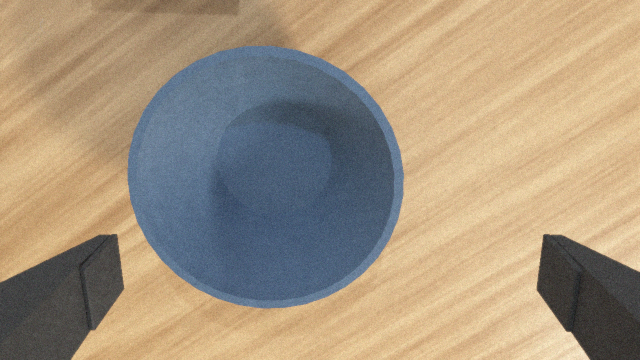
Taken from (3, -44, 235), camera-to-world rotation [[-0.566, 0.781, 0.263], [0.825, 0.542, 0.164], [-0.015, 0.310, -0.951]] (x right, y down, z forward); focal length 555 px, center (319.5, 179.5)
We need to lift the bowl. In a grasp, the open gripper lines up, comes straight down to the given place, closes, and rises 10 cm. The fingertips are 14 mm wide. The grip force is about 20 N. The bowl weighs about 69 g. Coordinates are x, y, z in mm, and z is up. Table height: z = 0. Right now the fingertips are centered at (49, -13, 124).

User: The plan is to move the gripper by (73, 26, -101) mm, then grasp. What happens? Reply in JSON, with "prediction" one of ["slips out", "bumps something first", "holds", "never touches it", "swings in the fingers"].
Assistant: {"prediction": "never touches it"}

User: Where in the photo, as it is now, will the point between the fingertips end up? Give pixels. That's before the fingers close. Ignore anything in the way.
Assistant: (281, 312)

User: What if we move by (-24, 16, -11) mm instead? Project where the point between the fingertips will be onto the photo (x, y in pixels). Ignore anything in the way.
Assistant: (443, 198)

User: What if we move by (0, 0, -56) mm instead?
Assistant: (328, 182)

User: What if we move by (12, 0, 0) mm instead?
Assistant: (298, 299)
